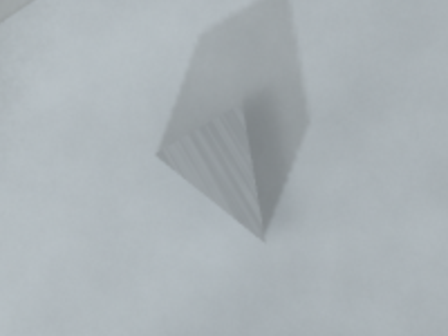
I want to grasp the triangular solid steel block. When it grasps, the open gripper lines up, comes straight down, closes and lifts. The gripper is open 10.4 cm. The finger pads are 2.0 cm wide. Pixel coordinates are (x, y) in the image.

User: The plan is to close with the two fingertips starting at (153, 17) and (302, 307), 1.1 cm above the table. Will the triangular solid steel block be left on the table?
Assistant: No.
